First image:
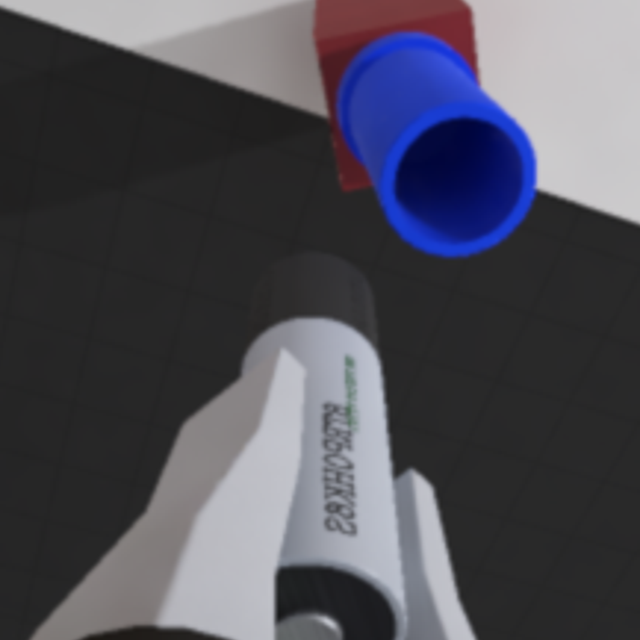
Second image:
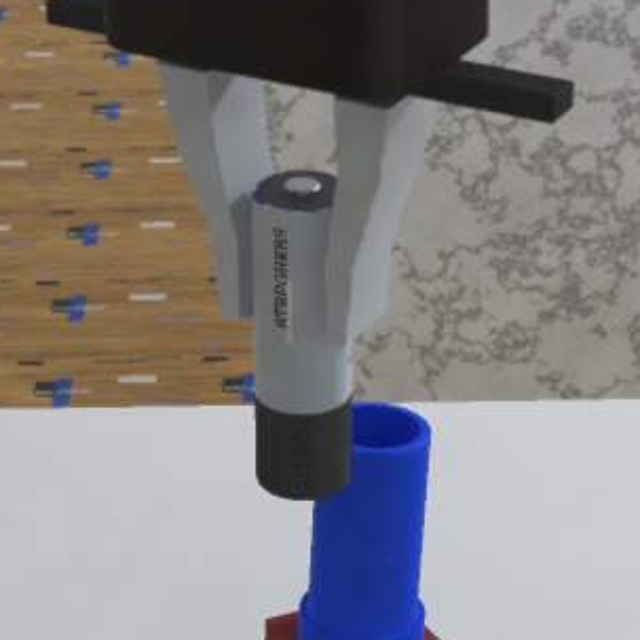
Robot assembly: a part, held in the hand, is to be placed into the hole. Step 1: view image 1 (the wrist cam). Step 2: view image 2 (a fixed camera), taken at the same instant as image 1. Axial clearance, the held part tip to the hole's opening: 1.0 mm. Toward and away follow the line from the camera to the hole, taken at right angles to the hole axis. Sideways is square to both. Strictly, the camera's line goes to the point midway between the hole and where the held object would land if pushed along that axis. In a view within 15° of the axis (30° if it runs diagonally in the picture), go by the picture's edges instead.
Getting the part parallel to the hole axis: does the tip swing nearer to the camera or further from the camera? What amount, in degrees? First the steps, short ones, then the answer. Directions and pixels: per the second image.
Tip at (303, 476)
50 mm back along its center line: (302, 275)
If it were straight, that would be at (314, 267)
The difference has a component of 7.8 px nearer to the camera
At about 1.87 px/mm, that's 7.8 / 1.87 = 4.2 mm
Its tail end leans asin(4.2 / 50) = 5° that way, so its tip points further from the camera
Final answer: 5 degrees nearer

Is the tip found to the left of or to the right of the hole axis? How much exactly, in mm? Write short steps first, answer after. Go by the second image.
Tip at (303, 476), hole at (374, 426)
Gap along the axis ≈ 1.0 mm
Pushed straight in, it lands at (303, 480)
Its miss has a component of 68.0 px to the left
Scale that way ≈ 4.42 px/mm
Offset = 68.0 / 4.42 = 15.4 mm
Final answer: 15.4 mm left

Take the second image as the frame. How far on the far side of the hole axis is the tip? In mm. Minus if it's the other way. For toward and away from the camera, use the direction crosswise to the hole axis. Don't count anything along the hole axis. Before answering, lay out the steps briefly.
The second image: tip at (303, 476), hole at (374, 426)
The first image: tip at (312, 306), hole at (459, 182)
Let g be the gap along the axis, d the offset away from the second image's camera, and s the offset to the right in the second image
s ≈ -15.4 mm
In the second image it looks -11.9 mm out along the axis: 0.89 g + 0.45 d + 0.01 s = -11.9
In the first image it looks -32.2 mm across the axis (right is positive): 0.84 d + 0.55 s = -32.2
Solving: g = 1.1 mm, d = -28.3 mm
Final answer: -28.3

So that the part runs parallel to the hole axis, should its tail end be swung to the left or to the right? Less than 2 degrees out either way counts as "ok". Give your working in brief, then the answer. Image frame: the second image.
Tip at (303, 476)
50 mm back along its center line: (302, 275)
If it were straight, that would be at (314, 267)
The difference has a component of 11.1 px to the left
At about 4.74 px/mm, that's 11.1 / 4.74 = 2.3 mm
Its tail end leans asin(2.3 / 50) = 3° that way, so its tip points to the right
Final answer: Right

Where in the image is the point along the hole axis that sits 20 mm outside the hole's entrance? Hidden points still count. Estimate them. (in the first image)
(488, 225)

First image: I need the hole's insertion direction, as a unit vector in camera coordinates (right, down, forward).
[-0.08, -0.45, 0.89]

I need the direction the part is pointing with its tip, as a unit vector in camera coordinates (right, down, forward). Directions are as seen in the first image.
[-0.01, -0.51, 0.86]

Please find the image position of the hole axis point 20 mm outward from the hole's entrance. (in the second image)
(379, 348)

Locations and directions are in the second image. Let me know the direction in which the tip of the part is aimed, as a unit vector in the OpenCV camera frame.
[0.01, 0.85, 0.53]

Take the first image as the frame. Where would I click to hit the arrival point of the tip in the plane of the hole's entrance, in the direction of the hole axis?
(312, 303)
